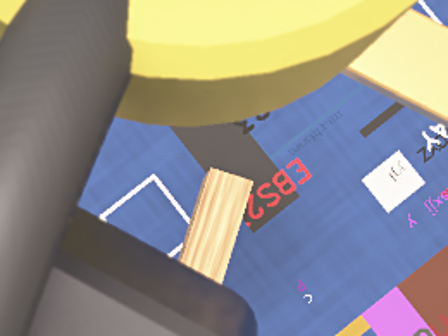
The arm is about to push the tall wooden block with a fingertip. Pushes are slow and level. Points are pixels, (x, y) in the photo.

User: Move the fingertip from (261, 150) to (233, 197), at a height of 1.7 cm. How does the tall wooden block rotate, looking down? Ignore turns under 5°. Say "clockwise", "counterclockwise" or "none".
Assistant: none
